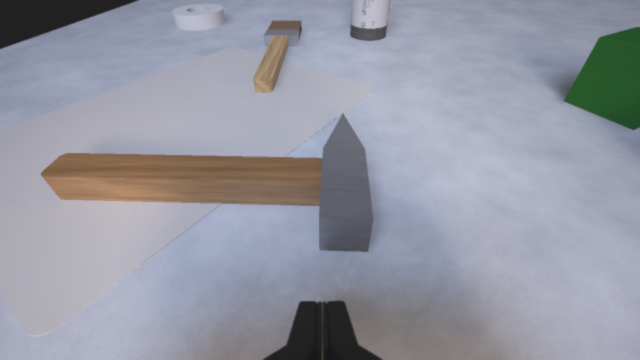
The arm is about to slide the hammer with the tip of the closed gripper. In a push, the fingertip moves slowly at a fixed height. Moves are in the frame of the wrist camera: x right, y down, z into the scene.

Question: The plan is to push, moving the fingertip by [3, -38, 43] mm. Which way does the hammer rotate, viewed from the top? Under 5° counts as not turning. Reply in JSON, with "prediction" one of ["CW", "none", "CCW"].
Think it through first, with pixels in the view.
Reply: The push goes from [322, 323] to [327, 205].
In the view, it goes mostly up.
The center of mass is at [327, 181]. Projected to the push's height, it's at [327, 171].
The push's line passes through the center of mass.
Pushing up, through the center of mass, slides it with almost no turn.
Answer: {"prediction": "none"}

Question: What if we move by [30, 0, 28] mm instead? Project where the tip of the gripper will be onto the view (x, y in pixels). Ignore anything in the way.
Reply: [390, 294]

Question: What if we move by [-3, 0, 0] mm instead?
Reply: [314, 323]

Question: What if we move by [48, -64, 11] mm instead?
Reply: [445, 143]

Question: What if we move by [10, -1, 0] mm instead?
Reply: [349, 319]

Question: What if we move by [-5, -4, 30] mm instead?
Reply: [309, 284]
